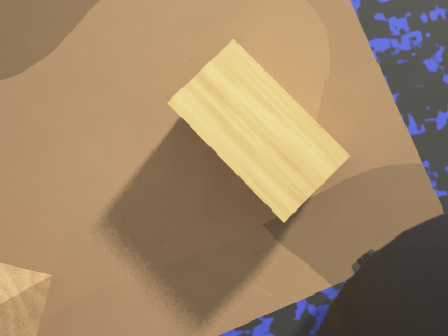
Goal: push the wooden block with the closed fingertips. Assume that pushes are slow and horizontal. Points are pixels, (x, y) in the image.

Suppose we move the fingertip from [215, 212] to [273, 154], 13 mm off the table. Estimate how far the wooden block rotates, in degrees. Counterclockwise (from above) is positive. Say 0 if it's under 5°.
26
